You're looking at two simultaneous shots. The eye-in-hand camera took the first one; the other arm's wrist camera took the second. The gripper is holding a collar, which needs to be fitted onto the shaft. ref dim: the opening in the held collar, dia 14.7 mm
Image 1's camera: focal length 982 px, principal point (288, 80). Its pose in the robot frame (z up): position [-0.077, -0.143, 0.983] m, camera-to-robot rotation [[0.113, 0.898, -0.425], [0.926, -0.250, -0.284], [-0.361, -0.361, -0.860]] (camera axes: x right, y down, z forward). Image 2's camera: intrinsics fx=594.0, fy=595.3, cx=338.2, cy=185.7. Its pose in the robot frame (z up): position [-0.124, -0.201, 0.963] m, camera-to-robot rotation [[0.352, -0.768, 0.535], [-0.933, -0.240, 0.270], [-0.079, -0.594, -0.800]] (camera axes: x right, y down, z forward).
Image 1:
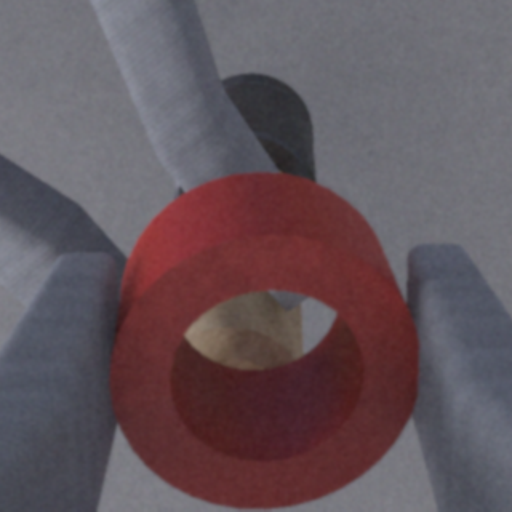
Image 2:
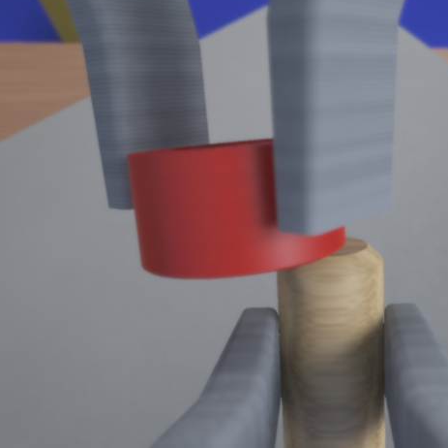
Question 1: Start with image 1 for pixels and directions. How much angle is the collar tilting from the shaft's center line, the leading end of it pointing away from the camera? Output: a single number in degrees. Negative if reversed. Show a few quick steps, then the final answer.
If it were straight, the collar would be seen about 29° from end-on
It's seen about 29° from end-on
Its tail end leans 29 - 29 = 0°
So: 0
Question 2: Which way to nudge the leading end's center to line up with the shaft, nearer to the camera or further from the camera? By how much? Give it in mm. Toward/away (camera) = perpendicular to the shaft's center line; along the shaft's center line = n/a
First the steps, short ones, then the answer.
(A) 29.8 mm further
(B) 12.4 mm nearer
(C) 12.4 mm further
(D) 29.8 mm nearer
Image 1: leading end at (257, 296), shaft at (229, 406)
Image 2: leading end at (246, 251), shaft at (329, 245)
Let g be the gap along the axis, d the offset away from image 1's camera, and s the offset to the right in image 1
s ≈ 1.9 mm
In image 1 it looks -9.2 mm out along the axis: 0.57 g + 0.82 d - 0.01 s = -9.2
In image 2 it looks -0.4 mm out along the axis: 0.96 g + 0.19 d + 0.18 s = -0.4
Solving: g = 1.7 mm, d = -12.4 mm
So: C
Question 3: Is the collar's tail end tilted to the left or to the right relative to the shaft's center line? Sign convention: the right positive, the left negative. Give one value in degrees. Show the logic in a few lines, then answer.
Leading end at (257, 296)
10 mm back along its center line: (265, 359)
If it were straight, that would be at (254, 359)
The difference has a component of 10.7 px to the right
At about 12.87 px/mm, that's 10.7 / 12.87 = 0.8 mm
Its tail end leans asin(0.8 / 10) = 5° that way, so its leading end points to the left
So: +5
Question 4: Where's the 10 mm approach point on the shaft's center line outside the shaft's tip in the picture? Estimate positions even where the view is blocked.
(224, 478)
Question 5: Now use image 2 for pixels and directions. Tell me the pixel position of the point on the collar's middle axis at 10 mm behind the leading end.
(237, 166)
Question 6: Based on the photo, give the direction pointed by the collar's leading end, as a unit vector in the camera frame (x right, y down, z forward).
[0.09, 0.99, 0.12]
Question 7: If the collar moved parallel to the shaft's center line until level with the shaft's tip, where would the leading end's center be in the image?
(247, 265)
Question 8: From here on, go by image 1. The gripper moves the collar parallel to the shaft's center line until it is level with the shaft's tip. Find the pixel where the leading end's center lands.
(257, 286)
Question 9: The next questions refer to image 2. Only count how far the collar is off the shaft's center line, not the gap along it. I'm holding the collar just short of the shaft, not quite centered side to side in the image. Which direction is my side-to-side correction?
Rightward.
